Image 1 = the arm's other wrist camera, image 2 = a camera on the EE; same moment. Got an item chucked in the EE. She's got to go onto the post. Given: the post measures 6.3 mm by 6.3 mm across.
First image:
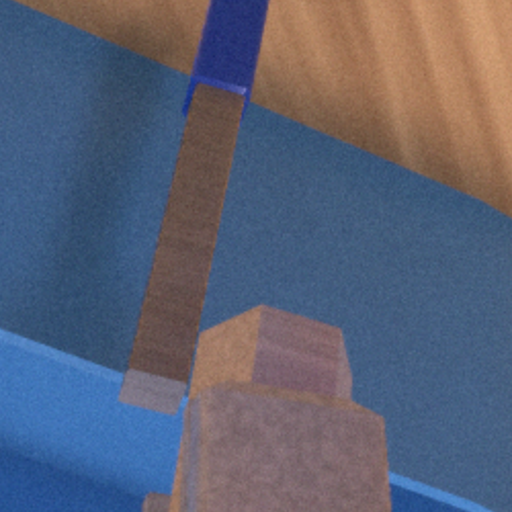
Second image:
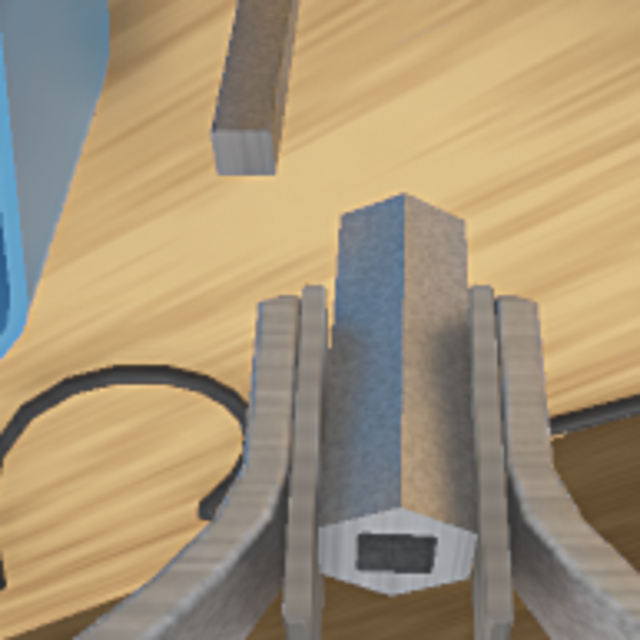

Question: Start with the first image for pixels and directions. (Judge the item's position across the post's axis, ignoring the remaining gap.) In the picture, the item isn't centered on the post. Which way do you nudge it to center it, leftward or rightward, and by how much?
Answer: Leftward, 11 mm

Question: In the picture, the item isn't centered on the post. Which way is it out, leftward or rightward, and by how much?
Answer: Rightward, 11 mm

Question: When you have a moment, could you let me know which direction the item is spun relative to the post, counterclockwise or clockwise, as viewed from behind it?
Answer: Clockwise

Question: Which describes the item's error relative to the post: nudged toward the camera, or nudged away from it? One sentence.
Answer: It's nudged toward the camera.
